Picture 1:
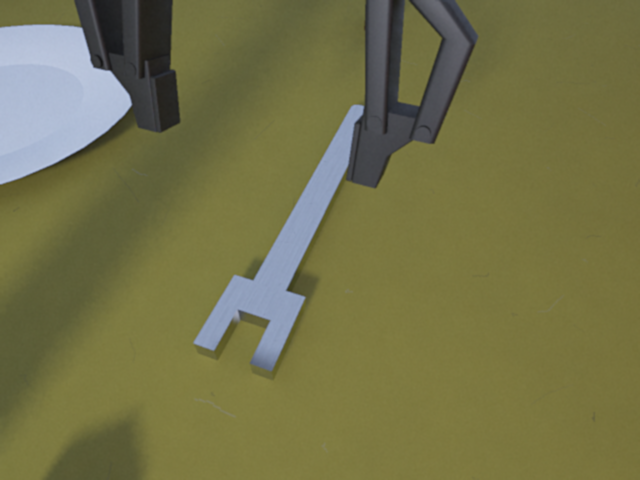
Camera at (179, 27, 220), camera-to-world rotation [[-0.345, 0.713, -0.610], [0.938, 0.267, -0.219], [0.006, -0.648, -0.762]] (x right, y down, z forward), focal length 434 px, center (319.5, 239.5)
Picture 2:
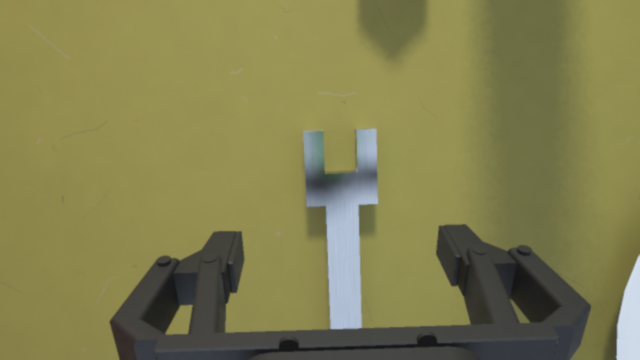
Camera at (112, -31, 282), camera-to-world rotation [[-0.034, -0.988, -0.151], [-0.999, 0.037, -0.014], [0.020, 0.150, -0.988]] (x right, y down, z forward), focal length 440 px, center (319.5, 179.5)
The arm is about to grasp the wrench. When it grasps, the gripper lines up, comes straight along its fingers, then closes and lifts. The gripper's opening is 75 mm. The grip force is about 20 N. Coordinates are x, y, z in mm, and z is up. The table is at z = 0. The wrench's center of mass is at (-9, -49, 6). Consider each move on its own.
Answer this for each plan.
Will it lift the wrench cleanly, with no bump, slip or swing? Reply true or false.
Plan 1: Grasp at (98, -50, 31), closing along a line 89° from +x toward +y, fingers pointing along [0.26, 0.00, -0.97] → false
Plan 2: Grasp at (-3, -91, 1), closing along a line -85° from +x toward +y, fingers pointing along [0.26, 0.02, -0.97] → false
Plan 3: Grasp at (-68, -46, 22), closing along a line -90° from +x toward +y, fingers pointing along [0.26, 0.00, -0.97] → false
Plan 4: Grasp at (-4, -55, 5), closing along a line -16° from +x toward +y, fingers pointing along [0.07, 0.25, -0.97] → false
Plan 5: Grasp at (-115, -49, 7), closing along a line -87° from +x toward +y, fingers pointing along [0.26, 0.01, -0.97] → false
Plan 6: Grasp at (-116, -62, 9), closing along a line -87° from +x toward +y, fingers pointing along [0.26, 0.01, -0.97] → false
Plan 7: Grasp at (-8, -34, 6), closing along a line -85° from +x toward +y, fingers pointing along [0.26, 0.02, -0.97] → true
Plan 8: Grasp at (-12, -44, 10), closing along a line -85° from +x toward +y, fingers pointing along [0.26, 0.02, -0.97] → true
